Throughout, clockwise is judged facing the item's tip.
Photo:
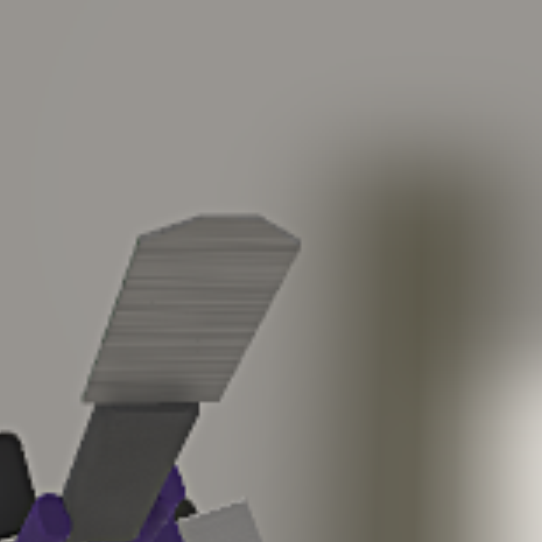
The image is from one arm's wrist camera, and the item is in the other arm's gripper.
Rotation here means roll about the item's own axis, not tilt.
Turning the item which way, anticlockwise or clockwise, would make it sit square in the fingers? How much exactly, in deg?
Anticlockwise, 16.8 degrees
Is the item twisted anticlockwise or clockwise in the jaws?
Clockwise
